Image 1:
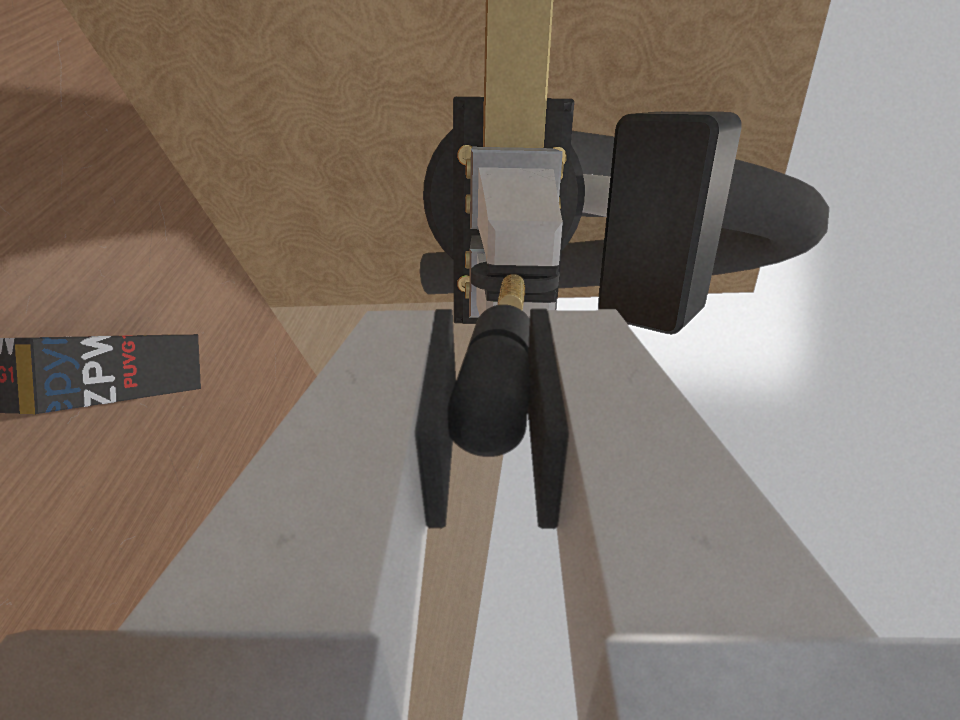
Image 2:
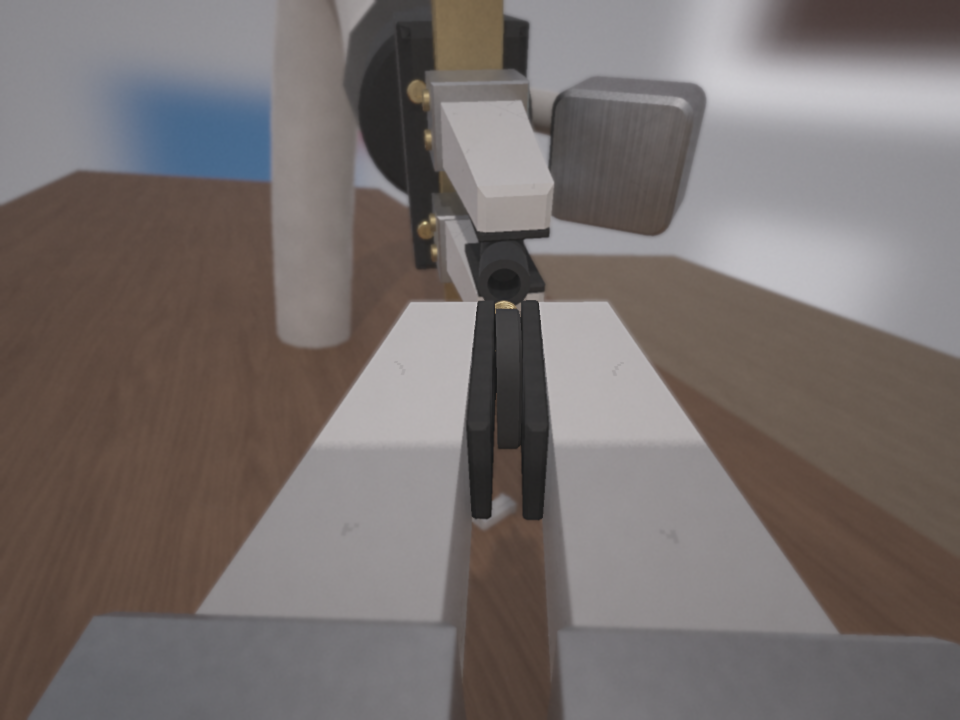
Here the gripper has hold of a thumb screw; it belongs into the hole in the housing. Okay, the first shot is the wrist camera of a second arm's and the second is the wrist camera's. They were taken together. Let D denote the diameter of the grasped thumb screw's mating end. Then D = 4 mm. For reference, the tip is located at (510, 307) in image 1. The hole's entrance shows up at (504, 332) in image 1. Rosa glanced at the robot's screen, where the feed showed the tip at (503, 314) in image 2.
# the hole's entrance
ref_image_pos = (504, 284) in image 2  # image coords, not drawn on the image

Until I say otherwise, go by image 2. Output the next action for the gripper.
It's lined up and straight, so push it straight in.
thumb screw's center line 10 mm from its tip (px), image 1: (513, 286)
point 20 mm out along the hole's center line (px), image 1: (513, 286)
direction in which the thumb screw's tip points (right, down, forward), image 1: [-0.10, 0.44, -0.89]
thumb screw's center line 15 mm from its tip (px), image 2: (507, 376)
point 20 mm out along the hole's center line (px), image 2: (507, 350)
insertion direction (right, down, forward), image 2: [0.02, -0.51, 0.86]
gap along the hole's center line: 10.4 mm
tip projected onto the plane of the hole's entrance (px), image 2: (502, 283)
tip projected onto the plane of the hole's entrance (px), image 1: (504, 333)
